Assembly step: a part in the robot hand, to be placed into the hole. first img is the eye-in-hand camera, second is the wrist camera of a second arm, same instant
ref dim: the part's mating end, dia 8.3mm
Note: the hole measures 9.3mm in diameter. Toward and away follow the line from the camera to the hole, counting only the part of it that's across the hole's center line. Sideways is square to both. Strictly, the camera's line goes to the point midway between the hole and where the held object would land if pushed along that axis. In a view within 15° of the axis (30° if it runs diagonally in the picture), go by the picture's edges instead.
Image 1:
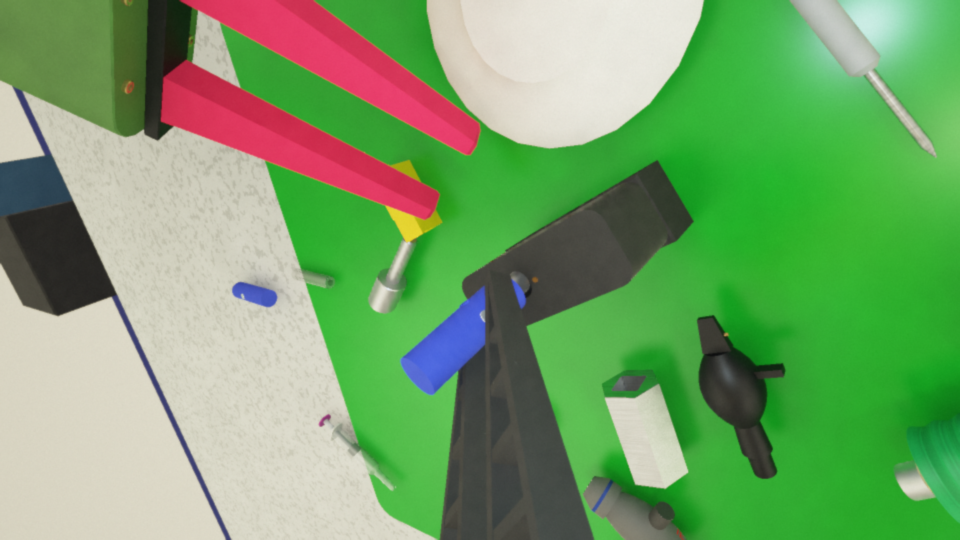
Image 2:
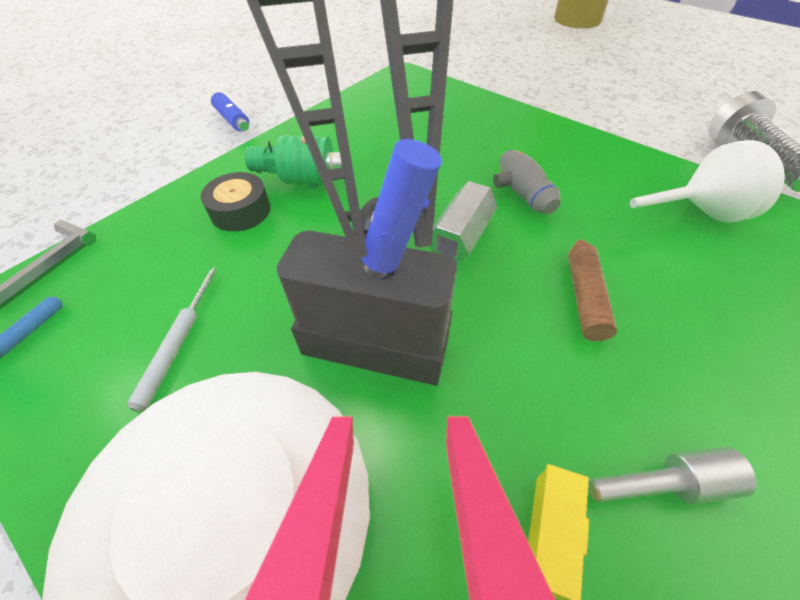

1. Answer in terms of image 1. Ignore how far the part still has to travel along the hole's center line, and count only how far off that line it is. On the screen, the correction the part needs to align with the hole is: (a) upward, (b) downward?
(b) downward
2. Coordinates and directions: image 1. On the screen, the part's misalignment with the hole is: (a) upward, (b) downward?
(a) upward
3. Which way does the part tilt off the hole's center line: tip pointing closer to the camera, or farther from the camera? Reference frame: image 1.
Closer
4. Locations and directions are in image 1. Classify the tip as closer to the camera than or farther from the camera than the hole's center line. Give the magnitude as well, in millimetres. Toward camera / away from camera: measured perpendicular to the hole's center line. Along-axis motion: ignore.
3.0 mm closer
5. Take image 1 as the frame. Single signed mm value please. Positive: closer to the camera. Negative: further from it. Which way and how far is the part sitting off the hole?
3.0
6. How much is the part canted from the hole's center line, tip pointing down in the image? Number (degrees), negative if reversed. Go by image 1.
-5
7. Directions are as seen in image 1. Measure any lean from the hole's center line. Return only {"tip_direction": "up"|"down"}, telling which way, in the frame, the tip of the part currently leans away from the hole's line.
{"tip_direction": "up"}
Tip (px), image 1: (521, 280)
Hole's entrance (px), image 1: (520, 286)
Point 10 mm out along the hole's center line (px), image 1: (506, 297)
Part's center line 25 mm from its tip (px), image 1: (474, 323)
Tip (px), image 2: (375, 270)
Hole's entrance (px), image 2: (384, 270)
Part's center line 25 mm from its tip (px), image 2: (393, 221)
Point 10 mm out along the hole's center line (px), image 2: (382, 252)
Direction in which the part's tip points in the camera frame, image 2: [-0.29, 0.62, 0.73]
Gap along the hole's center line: 1.4 mm
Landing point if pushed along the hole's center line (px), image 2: (375, 273)
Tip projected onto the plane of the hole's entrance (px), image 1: (522, 278)
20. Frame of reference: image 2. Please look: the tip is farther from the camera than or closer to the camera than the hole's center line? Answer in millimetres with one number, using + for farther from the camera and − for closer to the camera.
-1.1
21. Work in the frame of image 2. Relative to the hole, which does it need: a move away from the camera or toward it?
away
